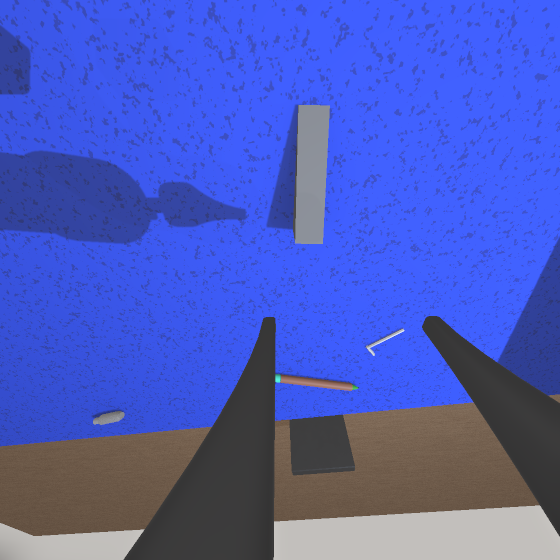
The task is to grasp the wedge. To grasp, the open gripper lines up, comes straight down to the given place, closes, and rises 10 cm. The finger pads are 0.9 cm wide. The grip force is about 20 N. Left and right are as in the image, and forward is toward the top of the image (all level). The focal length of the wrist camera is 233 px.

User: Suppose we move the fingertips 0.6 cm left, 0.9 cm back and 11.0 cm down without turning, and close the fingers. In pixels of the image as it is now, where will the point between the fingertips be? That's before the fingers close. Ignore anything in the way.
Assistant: [307, 243]

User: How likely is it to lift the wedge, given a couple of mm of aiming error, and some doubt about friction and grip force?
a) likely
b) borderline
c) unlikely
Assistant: c

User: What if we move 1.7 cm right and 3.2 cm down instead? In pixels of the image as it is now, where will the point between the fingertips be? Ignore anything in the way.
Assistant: [365, 283]

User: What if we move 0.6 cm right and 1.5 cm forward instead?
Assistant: [370, 294]

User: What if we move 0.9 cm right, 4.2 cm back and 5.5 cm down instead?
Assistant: [333, 315]

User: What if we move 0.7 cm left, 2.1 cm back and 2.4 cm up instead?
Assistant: [340, 404]

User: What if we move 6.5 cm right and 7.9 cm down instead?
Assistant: [410, 248]

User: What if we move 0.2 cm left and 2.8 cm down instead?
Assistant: [332, 287]

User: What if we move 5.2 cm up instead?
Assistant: [405, 466]

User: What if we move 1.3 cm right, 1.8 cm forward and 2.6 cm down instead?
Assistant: [368, 259]
